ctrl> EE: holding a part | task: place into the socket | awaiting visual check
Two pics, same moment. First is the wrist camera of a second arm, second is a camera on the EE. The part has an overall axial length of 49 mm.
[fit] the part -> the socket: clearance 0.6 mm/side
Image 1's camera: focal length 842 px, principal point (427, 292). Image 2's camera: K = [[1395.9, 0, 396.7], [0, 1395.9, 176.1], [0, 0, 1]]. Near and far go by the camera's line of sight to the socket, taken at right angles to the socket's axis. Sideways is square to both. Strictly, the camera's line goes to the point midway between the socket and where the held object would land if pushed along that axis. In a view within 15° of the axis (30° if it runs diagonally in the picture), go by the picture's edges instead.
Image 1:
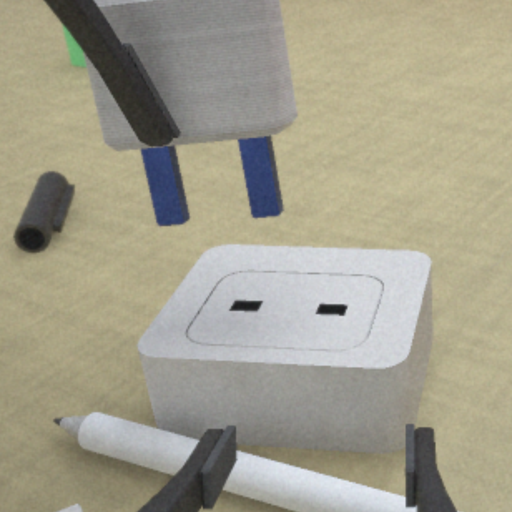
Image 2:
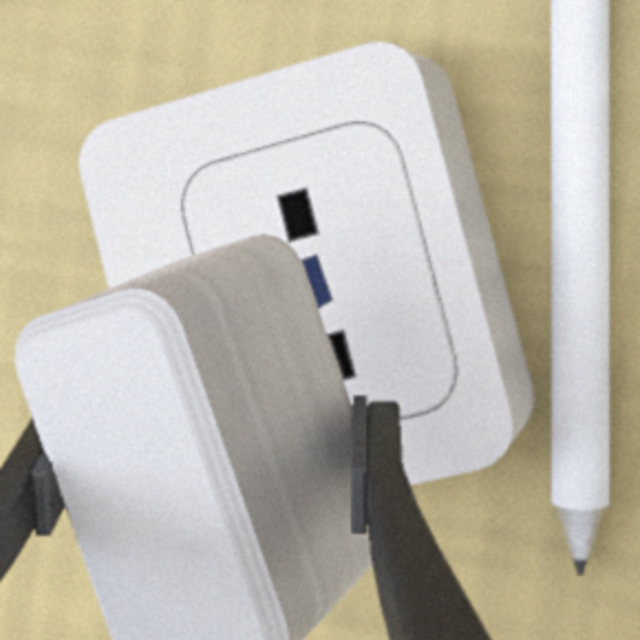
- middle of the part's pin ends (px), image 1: (221, 219)
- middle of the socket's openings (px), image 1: (288, 307)
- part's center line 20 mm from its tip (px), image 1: (203, 130)
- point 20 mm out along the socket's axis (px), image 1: (279, 236)
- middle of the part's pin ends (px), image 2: (341, 361)
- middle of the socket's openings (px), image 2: (316, 285)
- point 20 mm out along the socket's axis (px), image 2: (275, 297)
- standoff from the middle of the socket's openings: 28 mm
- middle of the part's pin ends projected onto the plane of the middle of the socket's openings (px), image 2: (391, 335)
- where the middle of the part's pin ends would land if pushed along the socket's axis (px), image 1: (238, 326)

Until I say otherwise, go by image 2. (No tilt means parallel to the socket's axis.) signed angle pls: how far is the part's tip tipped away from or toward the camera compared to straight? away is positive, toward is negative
-11.4°

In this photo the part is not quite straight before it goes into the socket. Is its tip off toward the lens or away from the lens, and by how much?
Toward the lens, 11.4°

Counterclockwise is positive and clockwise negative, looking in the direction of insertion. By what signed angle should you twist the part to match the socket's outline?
-2.6°

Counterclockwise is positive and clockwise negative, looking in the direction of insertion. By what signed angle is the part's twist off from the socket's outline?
+2.6°

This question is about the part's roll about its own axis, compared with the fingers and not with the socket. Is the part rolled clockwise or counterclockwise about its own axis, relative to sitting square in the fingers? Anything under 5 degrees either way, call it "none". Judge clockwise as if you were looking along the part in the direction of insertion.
counterclockwise

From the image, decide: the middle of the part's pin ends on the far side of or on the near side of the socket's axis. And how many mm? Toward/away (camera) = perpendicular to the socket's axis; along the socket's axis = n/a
8 mm to the near side

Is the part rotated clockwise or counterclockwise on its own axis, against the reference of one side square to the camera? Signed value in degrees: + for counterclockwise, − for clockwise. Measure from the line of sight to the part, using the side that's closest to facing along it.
-17.1

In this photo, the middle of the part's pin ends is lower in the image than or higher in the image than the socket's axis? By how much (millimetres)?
11 mm lower

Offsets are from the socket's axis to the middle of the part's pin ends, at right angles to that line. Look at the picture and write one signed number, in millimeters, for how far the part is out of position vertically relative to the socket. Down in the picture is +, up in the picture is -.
+11 mm
